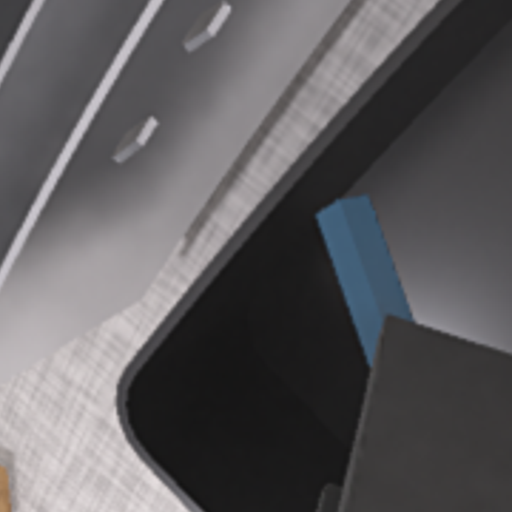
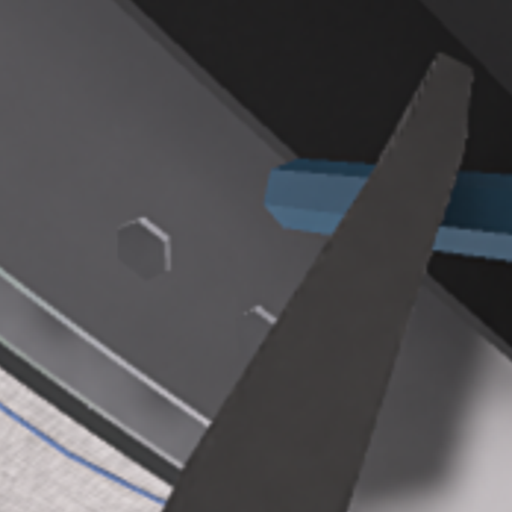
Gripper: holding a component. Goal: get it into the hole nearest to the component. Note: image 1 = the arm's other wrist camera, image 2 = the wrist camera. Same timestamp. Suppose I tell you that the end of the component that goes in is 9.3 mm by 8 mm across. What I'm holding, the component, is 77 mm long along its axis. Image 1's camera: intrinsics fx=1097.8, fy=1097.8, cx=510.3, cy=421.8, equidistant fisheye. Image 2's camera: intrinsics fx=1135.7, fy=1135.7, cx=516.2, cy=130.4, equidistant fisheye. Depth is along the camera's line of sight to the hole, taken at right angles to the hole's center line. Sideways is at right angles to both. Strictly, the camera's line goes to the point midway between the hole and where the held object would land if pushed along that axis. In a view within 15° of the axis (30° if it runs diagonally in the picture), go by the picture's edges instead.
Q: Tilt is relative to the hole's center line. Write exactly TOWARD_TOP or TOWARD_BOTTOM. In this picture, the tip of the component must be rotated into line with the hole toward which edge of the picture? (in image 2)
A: TOWARD_BOTTOM
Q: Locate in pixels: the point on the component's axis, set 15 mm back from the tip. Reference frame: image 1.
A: (377, 300)
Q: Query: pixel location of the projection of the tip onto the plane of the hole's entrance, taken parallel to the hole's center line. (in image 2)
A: (159, 286)
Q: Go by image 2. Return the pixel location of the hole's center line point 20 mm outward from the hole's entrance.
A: (209, 197)
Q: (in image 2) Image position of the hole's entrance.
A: (144, 248)
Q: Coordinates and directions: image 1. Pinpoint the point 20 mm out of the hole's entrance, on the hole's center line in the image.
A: (297, 107)
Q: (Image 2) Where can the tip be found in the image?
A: (289, 192)
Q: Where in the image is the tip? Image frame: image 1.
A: (344, 207)
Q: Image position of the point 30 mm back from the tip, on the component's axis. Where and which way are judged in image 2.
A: (457, 211)
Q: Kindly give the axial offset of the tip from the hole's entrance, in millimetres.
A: 36.1 mm
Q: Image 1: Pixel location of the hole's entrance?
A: (206, 26)
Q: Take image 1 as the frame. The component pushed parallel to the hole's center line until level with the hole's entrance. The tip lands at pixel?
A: (176, 53)
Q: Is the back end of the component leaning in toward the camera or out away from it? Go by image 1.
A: toward
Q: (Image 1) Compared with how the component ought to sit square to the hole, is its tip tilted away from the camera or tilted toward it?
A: Away from the camera
